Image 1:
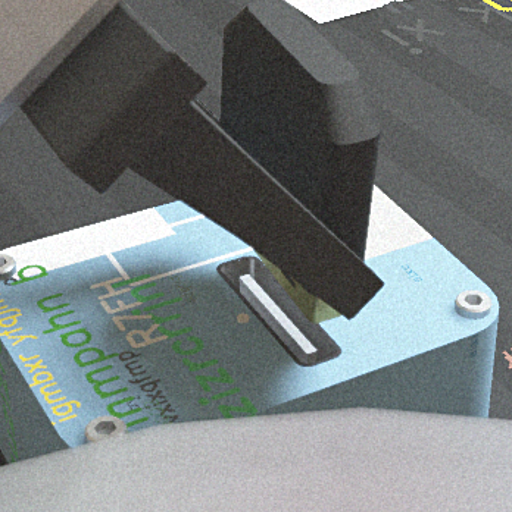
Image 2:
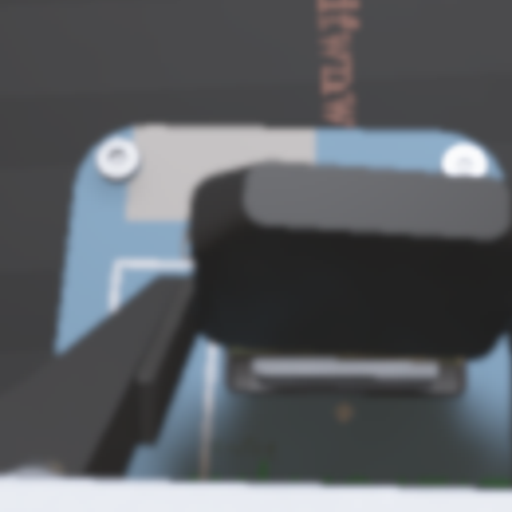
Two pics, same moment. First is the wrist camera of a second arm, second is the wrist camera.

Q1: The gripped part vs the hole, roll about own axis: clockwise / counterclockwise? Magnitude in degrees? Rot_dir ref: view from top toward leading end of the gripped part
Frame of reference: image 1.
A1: clockwise, 0.6°
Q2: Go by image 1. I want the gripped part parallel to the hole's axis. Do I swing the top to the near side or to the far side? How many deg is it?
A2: far side, 4.0°
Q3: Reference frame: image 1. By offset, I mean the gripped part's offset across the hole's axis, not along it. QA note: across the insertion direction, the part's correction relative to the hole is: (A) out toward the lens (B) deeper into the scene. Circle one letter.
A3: A
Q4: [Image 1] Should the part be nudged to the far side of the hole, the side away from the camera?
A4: No
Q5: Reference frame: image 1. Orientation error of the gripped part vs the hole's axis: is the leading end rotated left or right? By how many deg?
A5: left, 3.7°
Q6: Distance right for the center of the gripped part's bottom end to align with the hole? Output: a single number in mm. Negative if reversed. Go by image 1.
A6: -1.2
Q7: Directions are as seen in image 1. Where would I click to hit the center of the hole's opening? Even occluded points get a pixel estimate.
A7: (276, 308)
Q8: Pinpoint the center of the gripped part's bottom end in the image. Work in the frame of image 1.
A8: (284, 265)
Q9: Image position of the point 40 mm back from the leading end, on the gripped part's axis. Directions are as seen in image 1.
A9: (301, 39)
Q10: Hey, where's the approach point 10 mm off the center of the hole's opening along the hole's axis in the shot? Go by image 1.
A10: (276, 256)
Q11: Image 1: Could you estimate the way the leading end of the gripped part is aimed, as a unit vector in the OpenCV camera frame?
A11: [-0.09, 0.78, 0.62]
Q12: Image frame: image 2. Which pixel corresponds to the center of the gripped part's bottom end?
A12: (345, 337)
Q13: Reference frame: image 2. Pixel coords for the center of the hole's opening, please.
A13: (345, 366)
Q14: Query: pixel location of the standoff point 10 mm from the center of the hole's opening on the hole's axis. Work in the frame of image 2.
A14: (344, 343)
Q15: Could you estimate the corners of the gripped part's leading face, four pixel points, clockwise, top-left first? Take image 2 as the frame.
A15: (226, 308), (463, 321), (463, 366), (222, 353)
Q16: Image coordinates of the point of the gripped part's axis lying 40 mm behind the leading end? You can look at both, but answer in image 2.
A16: (379, 198)
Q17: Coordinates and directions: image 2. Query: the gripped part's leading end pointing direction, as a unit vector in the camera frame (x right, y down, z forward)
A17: [-0.11, 0.39, 0.92]
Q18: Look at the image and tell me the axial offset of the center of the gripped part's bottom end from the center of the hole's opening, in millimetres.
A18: 7.9 mm
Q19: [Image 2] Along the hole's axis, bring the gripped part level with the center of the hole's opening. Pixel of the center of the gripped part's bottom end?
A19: (346, 355)
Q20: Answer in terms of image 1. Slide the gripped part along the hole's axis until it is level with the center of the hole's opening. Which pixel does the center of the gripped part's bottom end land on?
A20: (284, 306)
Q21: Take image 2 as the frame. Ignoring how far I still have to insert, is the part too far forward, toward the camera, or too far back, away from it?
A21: It's too far back.
